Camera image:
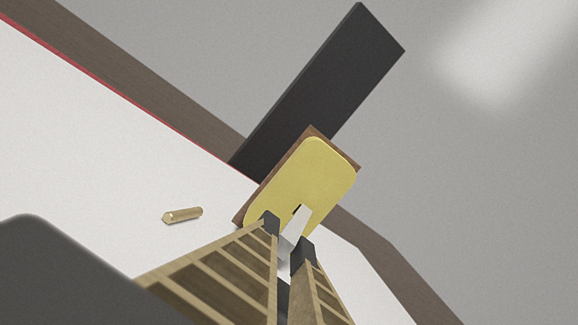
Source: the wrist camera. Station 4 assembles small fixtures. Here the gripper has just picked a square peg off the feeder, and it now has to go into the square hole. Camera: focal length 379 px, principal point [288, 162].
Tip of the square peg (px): [303, 212]
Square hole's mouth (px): [301, 213]
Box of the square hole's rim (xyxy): [290, 204, 311, 223]
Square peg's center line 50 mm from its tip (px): [293, 229]
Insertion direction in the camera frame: [0.01, -0.16, 0.99]
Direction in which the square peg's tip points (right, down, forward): [0.15, -0.04, 0.99]
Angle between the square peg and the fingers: 11°
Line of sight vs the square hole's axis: 17°
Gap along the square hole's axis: 3.9 mm
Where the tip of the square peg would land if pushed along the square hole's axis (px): [303, 210]
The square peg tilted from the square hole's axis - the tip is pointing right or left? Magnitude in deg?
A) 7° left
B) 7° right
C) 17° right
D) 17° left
B
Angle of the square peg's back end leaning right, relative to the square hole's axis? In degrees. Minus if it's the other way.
-7
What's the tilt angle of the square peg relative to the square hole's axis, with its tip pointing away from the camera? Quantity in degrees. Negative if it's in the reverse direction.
7
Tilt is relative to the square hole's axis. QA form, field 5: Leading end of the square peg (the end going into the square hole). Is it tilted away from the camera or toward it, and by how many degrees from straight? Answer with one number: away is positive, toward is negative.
7°
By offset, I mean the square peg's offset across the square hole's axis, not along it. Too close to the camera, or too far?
Too close.
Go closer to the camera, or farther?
Farther.
